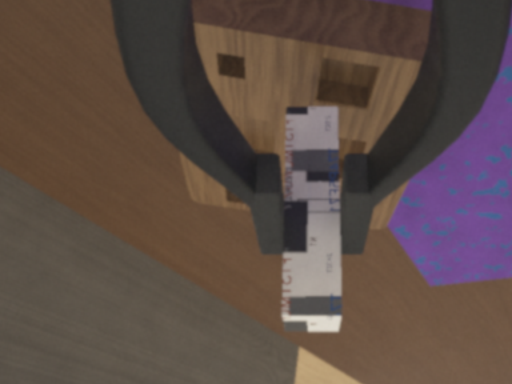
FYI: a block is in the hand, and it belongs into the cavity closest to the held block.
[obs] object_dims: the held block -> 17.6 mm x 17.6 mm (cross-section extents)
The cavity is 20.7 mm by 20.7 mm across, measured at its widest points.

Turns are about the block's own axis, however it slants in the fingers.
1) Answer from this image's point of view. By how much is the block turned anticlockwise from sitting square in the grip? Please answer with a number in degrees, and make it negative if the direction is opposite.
0

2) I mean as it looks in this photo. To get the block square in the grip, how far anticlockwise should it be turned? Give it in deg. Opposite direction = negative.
0
